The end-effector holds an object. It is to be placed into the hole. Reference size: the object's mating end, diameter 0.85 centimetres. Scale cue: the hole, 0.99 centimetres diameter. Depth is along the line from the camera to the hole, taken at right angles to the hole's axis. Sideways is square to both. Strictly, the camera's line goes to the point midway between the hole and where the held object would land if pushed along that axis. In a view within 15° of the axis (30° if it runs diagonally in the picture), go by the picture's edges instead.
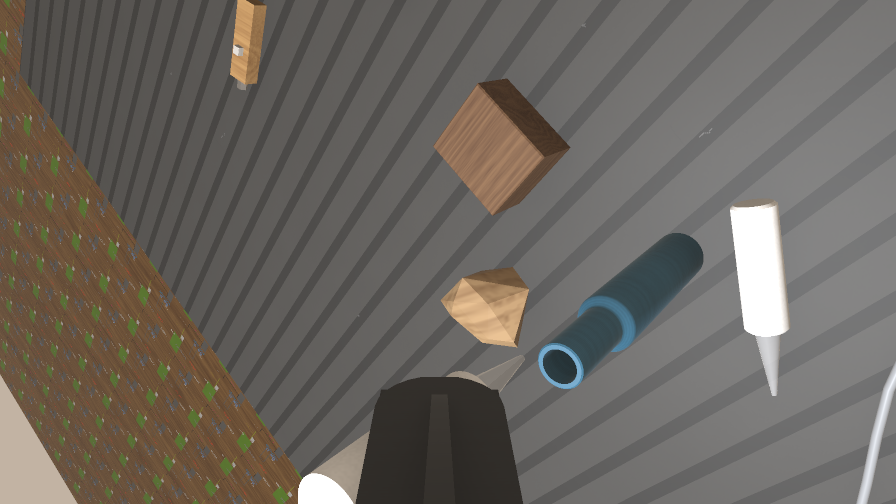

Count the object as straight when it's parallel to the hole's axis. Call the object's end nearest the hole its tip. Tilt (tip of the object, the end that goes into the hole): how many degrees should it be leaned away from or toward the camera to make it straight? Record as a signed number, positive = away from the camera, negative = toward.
-5°

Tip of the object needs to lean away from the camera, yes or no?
No

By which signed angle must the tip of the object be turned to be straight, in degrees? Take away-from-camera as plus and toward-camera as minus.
-5°

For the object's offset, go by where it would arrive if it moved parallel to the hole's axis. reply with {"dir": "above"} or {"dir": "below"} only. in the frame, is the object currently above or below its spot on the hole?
{"dir": "above"}

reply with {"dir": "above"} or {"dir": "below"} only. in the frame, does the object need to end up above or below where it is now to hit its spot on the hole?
{"dir": "below"}

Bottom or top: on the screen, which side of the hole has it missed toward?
top
